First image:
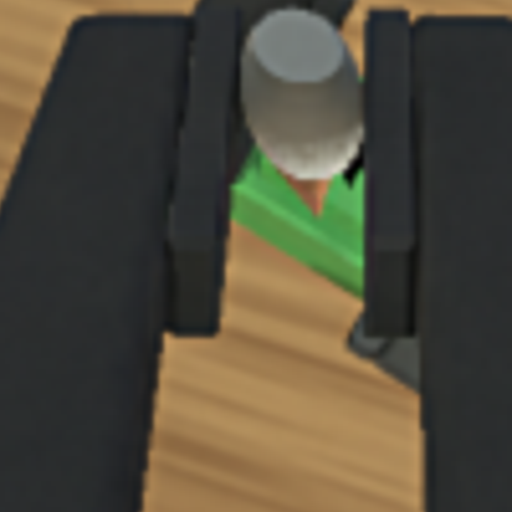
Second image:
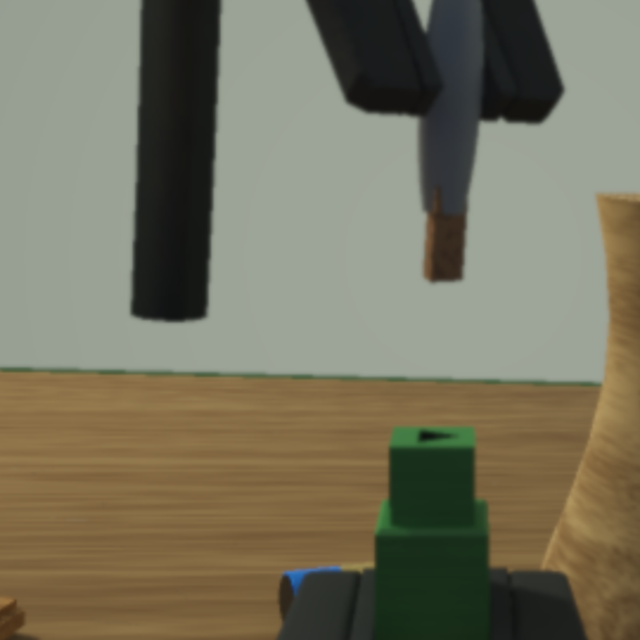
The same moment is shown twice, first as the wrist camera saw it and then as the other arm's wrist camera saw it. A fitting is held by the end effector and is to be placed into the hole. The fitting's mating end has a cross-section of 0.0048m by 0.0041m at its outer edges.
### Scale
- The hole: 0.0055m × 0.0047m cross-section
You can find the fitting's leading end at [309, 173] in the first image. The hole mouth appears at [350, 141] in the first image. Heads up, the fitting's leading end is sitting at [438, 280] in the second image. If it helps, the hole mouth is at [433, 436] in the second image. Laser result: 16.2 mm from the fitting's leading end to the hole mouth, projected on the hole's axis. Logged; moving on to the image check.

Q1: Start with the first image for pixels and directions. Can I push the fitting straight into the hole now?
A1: No. Swing the fitting's back end 3° to the right and 3° toward the bottom of the picture, pivoting on its tip. Twist it 12° clockwise, as seen from its back end. Shift the fitting 0.32 cm to the right and 0.44 cm toward the top of the picture. Then guide it straight in.
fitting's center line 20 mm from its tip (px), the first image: [303, 100]
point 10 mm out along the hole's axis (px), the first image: [357, 116]
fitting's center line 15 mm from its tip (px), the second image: [447, 144]
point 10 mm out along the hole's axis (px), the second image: [432, 344]
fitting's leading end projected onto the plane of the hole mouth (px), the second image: [438, 423]
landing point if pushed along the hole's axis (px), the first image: [302, 209]
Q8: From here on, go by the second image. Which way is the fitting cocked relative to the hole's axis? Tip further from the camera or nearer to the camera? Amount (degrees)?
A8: 1° further
